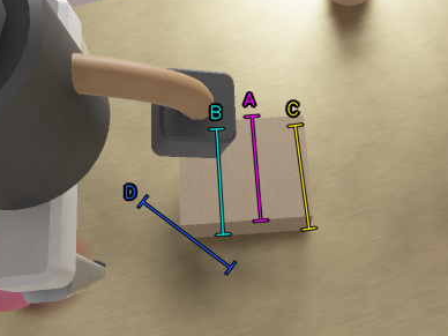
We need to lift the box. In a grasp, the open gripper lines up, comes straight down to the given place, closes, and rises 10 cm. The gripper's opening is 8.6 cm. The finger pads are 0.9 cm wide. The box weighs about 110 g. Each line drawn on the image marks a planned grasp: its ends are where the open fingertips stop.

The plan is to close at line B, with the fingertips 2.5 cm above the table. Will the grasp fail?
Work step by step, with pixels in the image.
Open fingertips: (216, 129) and (223, 234)
Way in: clear.
The fingers overlap it by 3.2 cm from their tips.
Width at the pads: 7.7 cm
Once gripped, the pads press on it head-on.
Weight: about 110 g
Center of mass: (246, 178), 2.1 cm horizontally from the middle of where it's gripped
The pads can hold that.
Answer: No.
